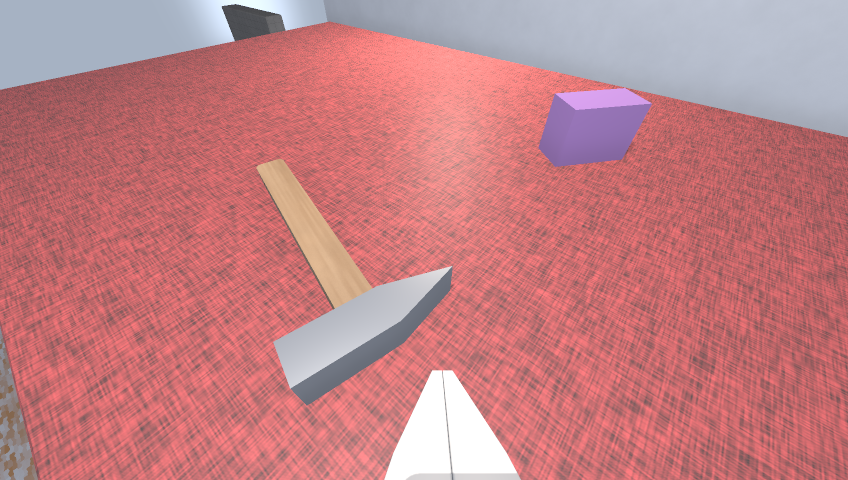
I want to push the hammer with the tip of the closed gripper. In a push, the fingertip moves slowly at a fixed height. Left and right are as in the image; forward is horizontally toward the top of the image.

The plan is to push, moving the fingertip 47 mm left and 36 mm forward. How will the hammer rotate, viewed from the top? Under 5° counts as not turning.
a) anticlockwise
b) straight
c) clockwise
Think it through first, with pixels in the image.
The push goes from (442, 379) to (365, 319).
In the image, it goes mostly left.
The center of mass is at (356, 316). Projected to the push's height, it's at (353, 307).
The push's line passes through the center of mass.
Pushing left, through the center of mass, slides it with almost no turn.
Answer: b

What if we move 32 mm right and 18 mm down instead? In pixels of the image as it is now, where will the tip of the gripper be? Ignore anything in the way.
(493, 390)

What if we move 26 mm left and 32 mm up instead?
(390, 354)

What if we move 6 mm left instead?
(430, 379)

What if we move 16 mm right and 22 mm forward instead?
(467, 340)
